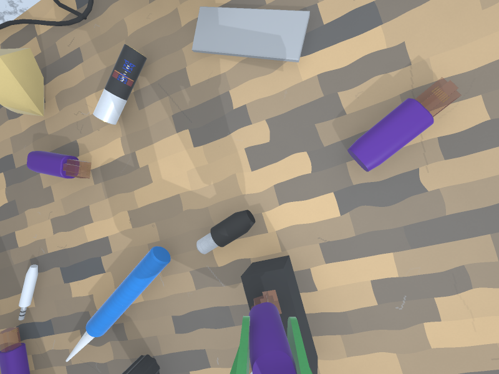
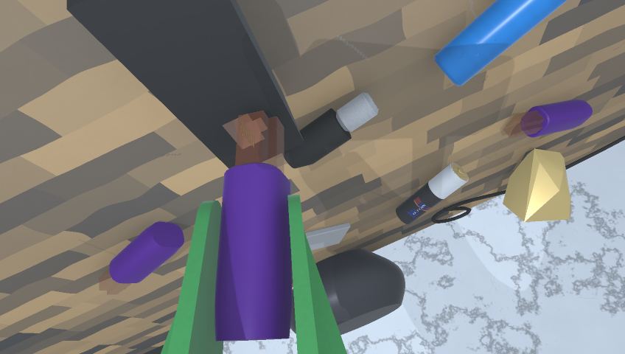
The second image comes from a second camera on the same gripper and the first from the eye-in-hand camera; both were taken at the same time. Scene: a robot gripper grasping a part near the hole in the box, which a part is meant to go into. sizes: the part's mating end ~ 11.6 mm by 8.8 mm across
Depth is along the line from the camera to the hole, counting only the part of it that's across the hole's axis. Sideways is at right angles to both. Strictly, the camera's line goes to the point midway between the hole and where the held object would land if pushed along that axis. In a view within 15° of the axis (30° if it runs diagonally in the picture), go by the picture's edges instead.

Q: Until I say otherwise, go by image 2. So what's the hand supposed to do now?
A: Tilt the part's rear end 18° right and 5° toward the camera, pivoting on its tip. Move the part 0.44 cm left and 0.22 cm away from the camera. Then guide it straight in.
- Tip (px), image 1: (263, 307)
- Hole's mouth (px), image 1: (271, 302)
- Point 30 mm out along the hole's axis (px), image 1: (256, 341)
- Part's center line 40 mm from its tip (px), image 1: (271, 357)
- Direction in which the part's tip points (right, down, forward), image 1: [-0.03, 0.08, 1.00]
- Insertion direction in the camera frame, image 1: [0.27, -0.03, 0.96]
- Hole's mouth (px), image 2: (244, 132)
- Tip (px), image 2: (260, 125)
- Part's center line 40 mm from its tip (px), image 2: (255, 286)
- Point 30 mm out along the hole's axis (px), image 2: (277, 233)
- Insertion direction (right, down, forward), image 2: [-0.34, -0.80, 0.49]
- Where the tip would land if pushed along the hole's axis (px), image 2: (259, 121)
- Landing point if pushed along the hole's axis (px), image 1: (263, 306)
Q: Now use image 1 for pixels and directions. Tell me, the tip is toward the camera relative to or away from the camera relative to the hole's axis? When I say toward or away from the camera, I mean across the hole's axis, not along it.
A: Away
